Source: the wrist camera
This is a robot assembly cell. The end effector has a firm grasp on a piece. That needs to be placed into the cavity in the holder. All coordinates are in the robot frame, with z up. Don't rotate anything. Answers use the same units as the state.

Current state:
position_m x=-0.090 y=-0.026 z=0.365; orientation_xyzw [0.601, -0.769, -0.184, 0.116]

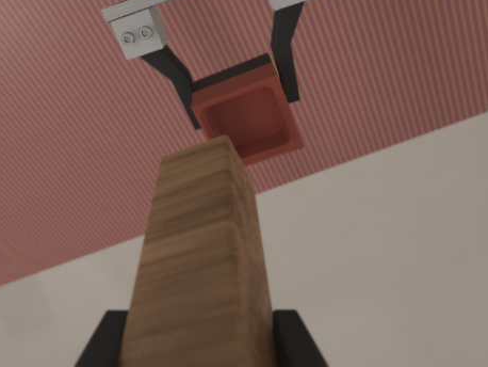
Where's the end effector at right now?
x=-0.090 y=-0.026 z=0.365
